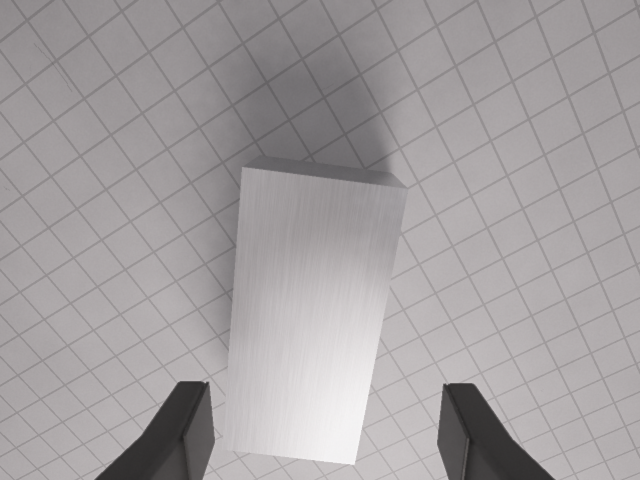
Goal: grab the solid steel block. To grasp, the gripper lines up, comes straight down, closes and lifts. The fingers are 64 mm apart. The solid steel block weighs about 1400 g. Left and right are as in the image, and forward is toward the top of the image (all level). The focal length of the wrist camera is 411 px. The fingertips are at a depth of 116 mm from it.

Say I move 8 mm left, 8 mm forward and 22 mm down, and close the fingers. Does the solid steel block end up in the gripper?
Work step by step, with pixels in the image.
Open fingertips: (204, 343) and (399, 345)
Their height above the table: 37 mm
Way in: clear.
Between the pads: nothing. They close 4 mm short of it.
Answer: No

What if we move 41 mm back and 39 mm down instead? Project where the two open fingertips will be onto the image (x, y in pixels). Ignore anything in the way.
(245, 429) and (405, 431)
